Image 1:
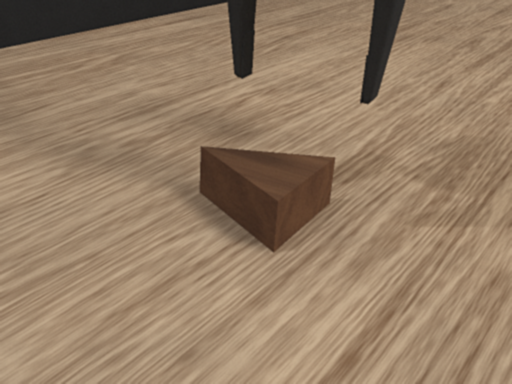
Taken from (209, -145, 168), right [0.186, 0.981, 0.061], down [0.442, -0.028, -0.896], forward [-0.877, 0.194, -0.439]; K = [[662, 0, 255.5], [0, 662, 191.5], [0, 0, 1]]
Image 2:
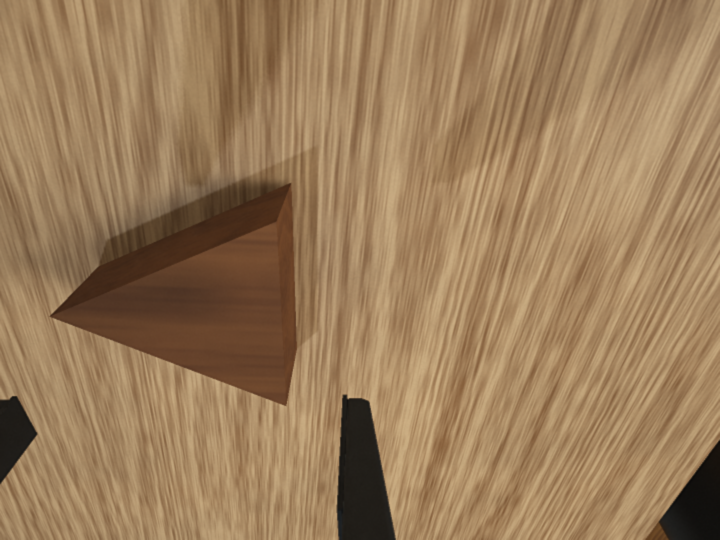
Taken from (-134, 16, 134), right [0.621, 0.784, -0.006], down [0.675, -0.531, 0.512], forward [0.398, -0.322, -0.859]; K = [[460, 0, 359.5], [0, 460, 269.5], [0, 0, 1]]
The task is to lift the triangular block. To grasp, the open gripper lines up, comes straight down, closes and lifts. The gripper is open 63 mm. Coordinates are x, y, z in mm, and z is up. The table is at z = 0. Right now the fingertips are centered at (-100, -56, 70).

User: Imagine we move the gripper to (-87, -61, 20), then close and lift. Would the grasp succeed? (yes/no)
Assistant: no

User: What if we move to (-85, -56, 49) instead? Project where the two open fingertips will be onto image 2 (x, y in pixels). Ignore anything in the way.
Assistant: (134, 382) and (384, 381)

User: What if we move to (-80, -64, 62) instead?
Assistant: (109, 445) and (372, 445)

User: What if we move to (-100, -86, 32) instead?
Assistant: (53, 356) and (268, 355)

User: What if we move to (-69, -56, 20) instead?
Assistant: (213, 344) and (410, 343)

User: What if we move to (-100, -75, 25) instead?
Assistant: (88, 322) and (299, 321)

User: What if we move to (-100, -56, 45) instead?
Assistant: (91, 335) and (347, 333)

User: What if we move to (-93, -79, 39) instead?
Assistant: (75, 375) and (300, 374)
